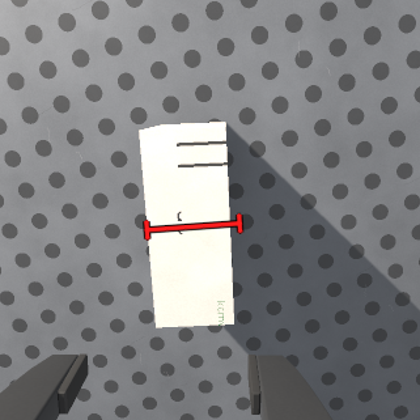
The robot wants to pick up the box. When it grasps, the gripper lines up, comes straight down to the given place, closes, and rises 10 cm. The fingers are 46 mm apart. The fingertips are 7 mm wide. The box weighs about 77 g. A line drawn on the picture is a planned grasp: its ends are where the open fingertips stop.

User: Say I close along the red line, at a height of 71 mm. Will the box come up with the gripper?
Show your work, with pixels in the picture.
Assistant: Open fingertips: (147, 230) and (239, 223)
Way in: clear.
The fingers overlap it by 12 mm from their tips.
Width at the pads: 38 mm
Once gripped, the pads press on it head-on.
Weight: about 77 g
Center of mass: (194, 213), 2 mm horizontally from the middle of where it's gripped
The pads can hold that.
Answer: Yes
